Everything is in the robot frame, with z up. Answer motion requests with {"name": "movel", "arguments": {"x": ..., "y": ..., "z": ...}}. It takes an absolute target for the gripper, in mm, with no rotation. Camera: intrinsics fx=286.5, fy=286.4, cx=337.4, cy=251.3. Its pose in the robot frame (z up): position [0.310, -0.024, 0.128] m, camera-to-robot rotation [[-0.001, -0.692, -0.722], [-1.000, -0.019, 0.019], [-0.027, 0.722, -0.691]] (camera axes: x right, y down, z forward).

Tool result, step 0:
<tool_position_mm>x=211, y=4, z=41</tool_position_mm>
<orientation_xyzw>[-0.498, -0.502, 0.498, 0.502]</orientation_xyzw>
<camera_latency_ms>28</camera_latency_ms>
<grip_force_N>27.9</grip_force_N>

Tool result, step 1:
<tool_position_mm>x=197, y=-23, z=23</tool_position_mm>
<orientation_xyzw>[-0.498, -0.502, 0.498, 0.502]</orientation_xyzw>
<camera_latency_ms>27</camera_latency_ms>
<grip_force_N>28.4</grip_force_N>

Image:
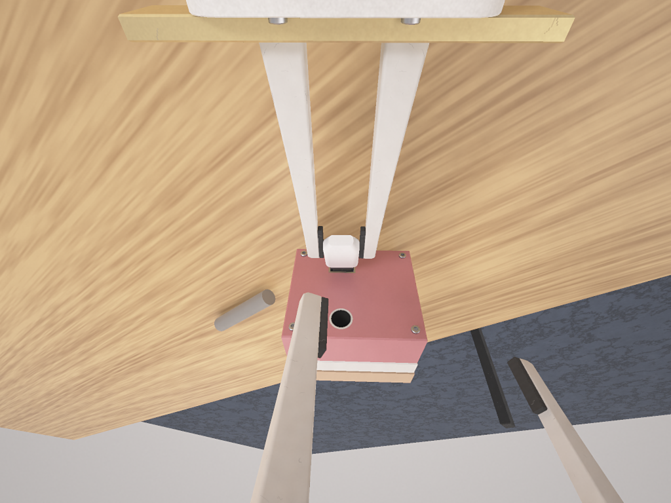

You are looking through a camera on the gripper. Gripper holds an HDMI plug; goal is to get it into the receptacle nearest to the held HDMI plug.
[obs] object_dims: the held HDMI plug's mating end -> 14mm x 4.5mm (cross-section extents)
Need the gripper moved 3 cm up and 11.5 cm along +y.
{"name": "movel", "arguments": {"x": 197, "y": 92, "z": 53}}
